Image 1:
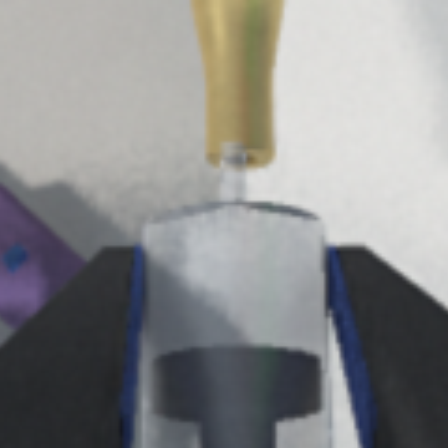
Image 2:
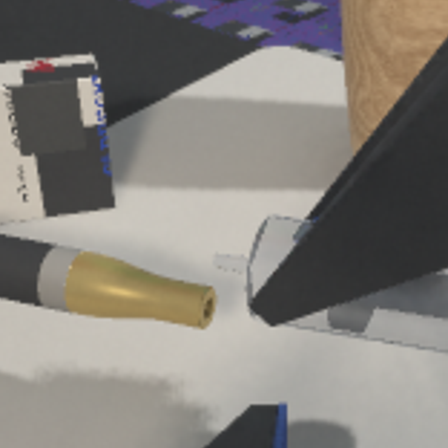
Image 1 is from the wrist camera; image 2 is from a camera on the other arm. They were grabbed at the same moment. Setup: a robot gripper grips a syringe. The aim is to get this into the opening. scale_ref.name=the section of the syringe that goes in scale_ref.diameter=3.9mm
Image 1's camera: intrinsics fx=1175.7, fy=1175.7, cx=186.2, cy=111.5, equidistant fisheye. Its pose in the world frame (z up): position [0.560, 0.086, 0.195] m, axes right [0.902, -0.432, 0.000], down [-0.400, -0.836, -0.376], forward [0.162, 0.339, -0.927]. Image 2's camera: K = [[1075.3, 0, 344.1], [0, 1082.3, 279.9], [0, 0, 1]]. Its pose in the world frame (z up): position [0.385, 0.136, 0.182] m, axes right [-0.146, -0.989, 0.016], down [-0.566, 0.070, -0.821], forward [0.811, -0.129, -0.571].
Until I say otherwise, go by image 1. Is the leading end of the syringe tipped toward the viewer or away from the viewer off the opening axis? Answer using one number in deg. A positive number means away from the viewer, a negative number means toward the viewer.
2
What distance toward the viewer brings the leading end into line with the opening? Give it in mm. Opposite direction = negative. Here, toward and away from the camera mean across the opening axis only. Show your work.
Image 1: leading end at (233, 145), opening at (240, 160)
Image 2: leading end at (215, 260), opening at (208, 308)
Let g be the gap along the axis, d the offset away from image 1's camera, and s the offset to the right in image 1
s ≈ -1.0 mm
In image 1 it looks -2.0 mm out along the axis: 0.94 g + 0.34 d = -2.0
In image 2 it looks -10.9 mm across the axis (down is positive): 0.75 d - 0.66 s = -10.9
Solving: g = 3.4 mm, d = -15.4 mm
Answer: -15.4
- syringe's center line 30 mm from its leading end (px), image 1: (236, 364)
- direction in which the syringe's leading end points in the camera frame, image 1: [0.00, -0.91, 0.41]
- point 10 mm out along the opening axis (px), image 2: (248, 316)
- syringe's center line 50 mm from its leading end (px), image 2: (430, 294)
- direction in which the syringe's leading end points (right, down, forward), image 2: [-0.96, -0.15, 0.26]
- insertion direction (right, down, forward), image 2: [-0.96, -0.18, 0.23]
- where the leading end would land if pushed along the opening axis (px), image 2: (201, 257)
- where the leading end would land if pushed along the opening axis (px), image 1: (232, 122)
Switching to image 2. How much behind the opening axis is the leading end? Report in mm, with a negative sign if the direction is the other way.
-10.7
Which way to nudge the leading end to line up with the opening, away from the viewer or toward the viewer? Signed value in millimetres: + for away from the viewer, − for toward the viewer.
10.7
